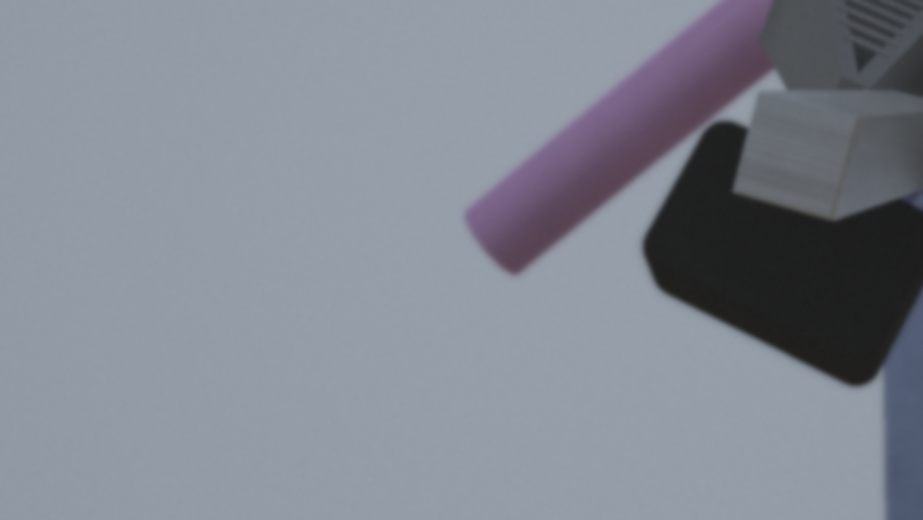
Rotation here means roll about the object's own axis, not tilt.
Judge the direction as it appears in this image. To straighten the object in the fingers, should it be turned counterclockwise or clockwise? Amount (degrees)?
10 deg clockwise
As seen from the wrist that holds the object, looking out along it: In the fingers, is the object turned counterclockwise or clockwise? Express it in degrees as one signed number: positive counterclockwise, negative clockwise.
-10
